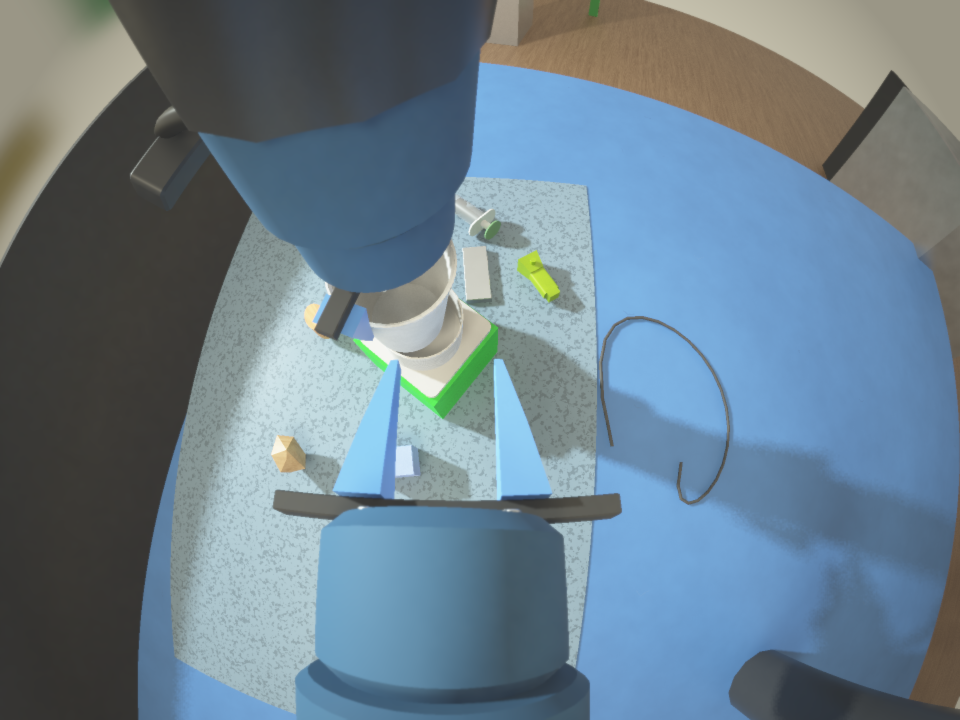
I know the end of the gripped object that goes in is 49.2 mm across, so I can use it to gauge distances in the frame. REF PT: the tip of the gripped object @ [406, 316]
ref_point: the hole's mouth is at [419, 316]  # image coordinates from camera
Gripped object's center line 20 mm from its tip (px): [403, 305]
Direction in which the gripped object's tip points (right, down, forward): [-0.07, 0.22, 0.97]
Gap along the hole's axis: 2 mm
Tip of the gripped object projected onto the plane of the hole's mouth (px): [407, 317]
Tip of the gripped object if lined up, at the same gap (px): [418, 315]

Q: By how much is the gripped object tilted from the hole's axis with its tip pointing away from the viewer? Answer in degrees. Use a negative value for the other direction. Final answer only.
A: 1

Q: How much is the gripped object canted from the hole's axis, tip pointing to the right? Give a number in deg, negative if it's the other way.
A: 0

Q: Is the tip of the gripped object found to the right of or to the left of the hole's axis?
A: Left

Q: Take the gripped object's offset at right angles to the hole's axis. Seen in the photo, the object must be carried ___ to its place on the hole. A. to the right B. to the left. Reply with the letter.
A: A
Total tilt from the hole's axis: 1°
